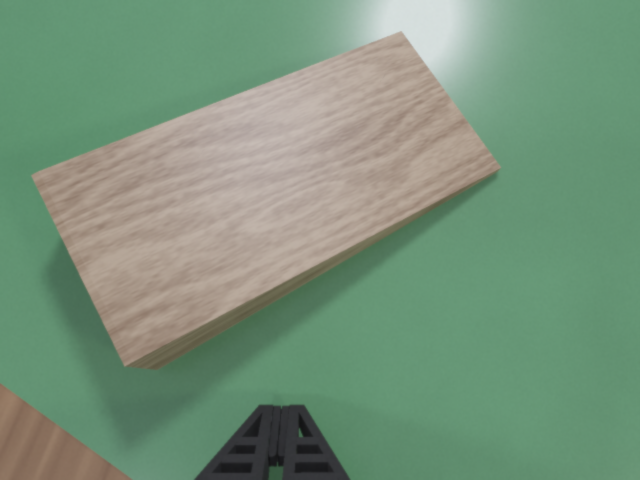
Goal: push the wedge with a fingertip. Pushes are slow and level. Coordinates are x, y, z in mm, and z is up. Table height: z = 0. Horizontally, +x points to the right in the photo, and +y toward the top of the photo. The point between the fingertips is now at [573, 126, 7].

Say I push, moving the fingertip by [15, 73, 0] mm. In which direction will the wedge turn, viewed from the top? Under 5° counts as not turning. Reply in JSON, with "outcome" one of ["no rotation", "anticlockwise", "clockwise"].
{"outcome": "anticlockwise"}

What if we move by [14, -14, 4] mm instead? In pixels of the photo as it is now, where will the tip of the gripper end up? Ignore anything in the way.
[335, 472]

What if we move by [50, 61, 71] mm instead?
[570, 34]
